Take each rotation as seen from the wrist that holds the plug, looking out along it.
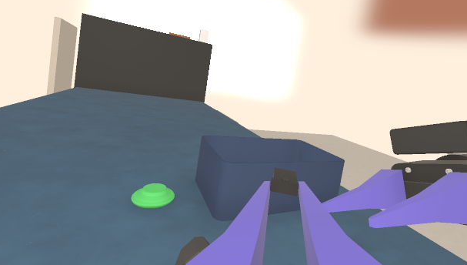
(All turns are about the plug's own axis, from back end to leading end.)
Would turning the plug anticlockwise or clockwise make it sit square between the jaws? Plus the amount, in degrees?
11 degrees anticlockwise

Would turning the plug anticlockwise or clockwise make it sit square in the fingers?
Anticlockwise
